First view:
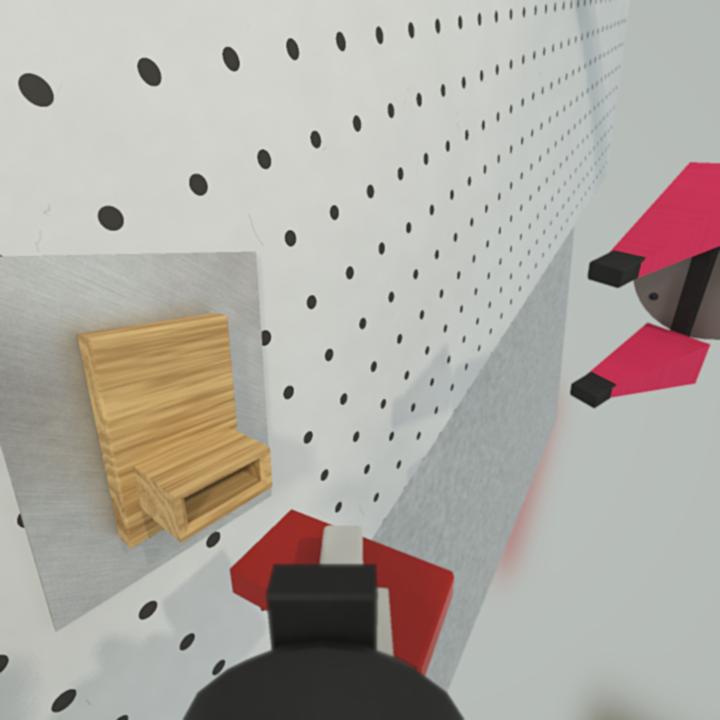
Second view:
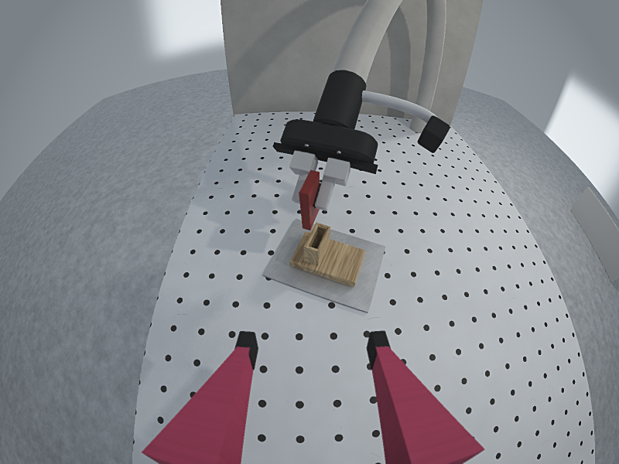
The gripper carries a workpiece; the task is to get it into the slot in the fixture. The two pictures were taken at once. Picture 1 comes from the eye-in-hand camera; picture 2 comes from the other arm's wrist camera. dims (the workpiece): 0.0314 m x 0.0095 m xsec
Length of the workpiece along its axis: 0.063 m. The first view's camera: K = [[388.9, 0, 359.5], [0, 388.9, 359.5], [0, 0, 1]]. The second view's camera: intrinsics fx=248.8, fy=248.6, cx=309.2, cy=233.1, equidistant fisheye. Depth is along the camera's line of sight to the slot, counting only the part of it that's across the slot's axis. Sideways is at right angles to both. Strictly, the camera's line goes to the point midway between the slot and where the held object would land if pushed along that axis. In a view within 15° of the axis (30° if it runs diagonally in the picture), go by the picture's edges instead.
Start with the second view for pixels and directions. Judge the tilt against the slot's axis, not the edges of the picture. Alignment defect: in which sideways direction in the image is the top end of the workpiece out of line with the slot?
Left
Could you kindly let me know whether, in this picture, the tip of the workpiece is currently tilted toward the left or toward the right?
The tip is tilted toward the right.
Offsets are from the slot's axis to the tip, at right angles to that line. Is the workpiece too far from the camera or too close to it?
Too far from the camera, by 6.6 mm.
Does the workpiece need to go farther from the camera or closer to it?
Closer to the camera, by 6.6 mm.
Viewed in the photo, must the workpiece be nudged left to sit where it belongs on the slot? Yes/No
No
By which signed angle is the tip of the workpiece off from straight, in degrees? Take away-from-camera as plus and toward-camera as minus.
+9°
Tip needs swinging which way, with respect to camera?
Toward the camera.
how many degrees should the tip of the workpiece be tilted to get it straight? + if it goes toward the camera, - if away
+9°
